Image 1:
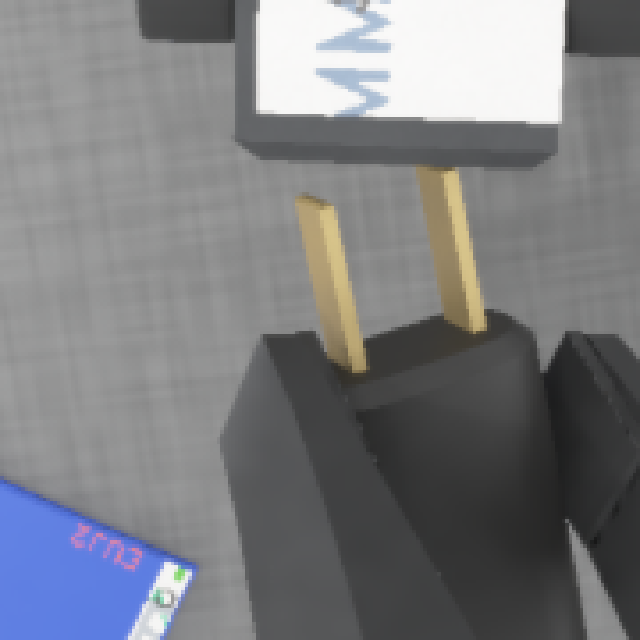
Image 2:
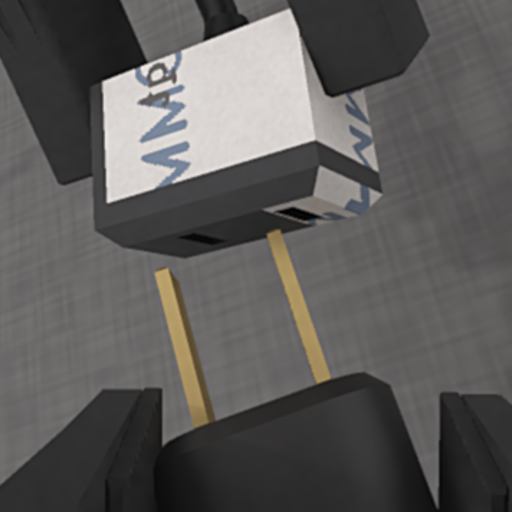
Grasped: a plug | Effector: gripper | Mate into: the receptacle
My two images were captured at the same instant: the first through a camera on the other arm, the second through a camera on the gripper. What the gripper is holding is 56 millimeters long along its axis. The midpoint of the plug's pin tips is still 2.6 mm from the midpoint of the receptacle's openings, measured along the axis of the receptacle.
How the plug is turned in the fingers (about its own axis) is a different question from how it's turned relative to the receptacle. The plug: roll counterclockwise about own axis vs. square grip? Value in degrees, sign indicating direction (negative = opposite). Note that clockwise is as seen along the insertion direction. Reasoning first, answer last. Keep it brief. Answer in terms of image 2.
Across its tip, its midline runs from (159, 276) to (280, 234)
Square in the fingers, that would run from (159, 275) to (280, 236)
So it's rolled about 4° counterclockwise
Final answer: +4

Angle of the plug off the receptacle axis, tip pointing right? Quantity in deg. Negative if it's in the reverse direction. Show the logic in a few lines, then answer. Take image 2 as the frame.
Tip at (220, 255)
20 mm back along its center line: (276, 443)
If it were straight, that would be at (239, 452)
The difference has a component of 37.9 px right
At about 9.98 px/mm, that's 37.9 / 9.98 = 3.8 mm
Its back end leans asin(3.8 / 20) = 11° that way, so its tip points left
Final answer: -11

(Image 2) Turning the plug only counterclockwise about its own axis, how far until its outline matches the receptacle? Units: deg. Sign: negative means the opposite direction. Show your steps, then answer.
Across its tip, its midline runs from (159, 276) to (280, 234)
Matched to the receptacle, that would run from (171, 281) to (272, 228)
So it's rolled about 27° clockwise
Final answer: +27

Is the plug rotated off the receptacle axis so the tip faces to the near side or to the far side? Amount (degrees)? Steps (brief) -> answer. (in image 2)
If it were straight, the plug would be seen about 79° from end-on
It's seen about 73° from end-on
Its back end leans 79 - 73 = 6° to the near side, so its tip points to the far side
Final answer: Far side, 6°

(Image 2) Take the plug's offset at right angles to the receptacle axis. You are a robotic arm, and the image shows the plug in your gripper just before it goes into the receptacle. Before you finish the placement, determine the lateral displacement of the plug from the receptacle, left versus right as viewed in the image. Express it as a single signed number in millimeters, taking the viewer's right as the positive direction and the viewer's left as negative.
-3.6 mm
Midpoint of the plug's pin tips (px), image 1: (374, 180)
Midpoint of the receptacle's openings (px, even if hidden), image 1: (413, 152)
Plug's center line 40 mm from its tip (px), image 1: (450, 557)
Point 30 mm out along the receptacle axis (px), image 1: (403, 447)
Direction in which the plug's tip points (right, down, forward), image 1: [-0.19, -0.97, -0.17]
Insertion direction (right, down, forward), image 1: [0.03, -0.98, -0.18]
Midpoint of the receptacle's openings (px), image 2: (249, 227)
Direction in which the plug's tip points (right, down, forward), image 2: [-0.31, -0.82, 0.47]
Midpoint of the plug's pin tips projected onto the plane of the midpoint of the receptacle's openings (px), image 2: (218, 232)
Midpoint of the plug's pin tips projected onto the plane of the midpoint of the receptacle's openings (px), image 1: (375, 153)

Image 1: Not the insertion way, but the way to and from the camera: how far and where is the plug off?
1.0 mm too close to the camera

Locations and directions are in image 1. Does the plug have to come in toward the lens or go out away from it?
out
